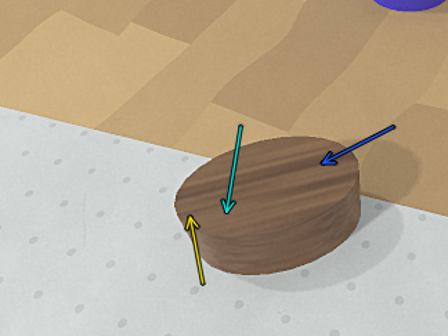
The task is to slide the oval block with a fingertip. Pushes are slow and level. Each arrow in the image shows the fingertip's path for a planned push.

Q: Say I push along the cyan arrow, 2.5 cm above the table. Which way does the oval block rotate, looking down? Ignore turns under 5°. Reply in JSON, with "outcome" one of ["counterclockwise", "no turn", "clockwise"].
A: {"outcome": "counterclockwise"}

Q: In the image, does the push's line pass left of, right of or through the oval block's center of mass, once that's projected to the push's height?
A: Left of it

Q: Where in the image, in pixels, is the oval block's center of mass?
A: (275, 204)

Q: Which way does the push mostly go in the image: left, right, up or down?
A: down

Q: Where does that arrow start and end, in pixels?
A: From (240, 126) to (226, 212)
